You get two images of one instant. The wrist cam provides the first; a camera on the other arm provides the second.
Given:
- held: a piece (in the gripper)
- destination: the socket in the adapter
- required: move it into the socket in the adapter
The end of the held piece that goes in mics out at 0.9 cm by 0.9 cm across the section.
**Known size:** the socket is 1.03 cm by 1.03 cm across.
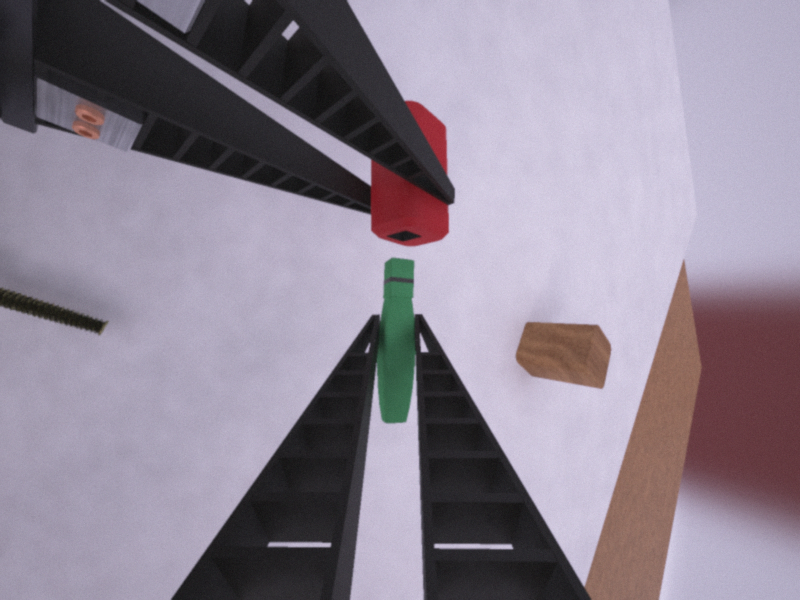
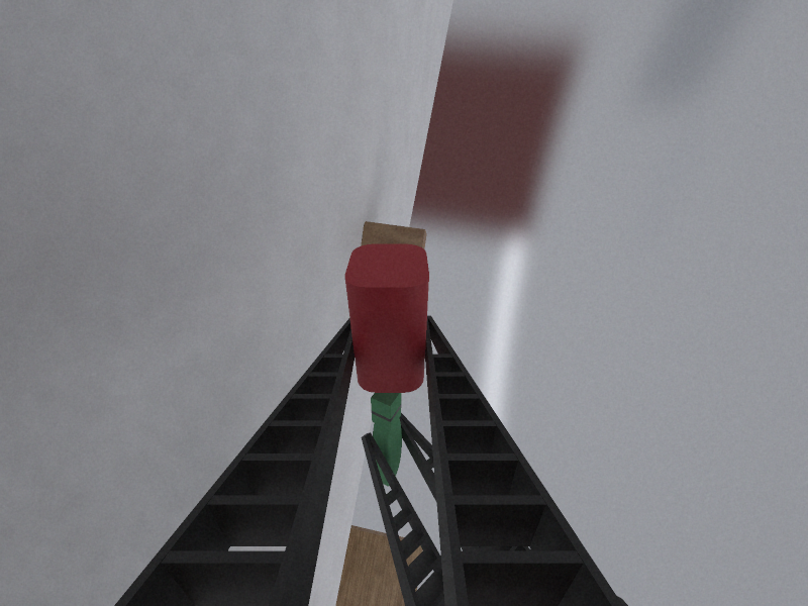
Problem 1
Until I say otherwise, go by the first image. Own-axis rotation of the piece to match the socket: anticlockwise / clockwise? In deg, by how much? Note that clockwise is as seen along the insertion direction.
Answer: clockwise, 28 deg
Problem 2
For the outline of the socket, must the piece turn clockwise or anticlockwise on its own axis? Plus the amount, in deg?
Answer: clockwise, 28 deg
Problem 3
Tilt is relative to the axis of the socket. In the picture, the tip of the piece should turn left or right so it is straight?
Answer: left
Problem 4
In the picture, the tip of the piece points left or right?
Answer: right
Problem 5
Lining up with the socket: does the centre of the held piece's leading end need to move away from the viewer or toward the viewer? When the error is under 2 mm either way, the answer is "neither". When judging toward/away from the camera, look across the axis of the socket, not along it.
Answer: neither
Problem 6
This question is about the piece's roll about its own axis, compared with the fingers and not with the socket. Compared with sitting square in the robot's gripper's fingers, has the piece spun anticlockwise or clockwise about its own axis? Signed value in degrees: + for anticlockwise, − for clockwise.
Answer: -22
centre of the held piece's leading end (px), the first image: (399, 261)
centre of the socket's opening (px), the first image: (404, 236)
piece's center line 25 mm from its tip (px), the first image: (397, 327)
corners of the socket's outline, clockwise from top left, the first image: (385, 236), (405, 230), (423, 236), (402, 241)
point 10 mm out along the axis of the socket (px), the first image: (404, 262)
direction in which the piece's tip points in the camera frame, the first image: [0.03, -0.99, 0.13]
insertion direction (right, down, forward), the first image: [-0.01, -0.99, 0.10]
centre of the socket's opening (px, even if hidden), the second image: (388, 373)
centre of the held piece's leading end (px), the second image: (386, 394)
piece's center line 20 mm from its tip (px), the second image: (386, 427)
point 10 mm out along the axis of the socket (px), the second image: (389, 391)
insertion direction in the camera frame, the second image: [0.00, -0.82, -0.57]
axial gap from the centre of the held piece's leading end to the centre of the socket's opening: 10 mm
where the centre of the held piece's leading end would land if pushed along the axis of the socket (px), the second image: (385, 376)
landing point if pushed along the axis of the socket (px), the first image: (398, 236)
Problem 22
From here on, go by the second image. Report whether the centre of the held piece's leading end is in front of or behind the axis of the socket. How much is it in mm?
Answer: in front, 2 mm
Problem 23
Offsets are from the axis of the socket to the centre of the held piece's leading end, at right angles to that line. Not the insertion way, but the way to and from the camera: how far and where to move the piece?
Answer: 2 mm farther from the camera
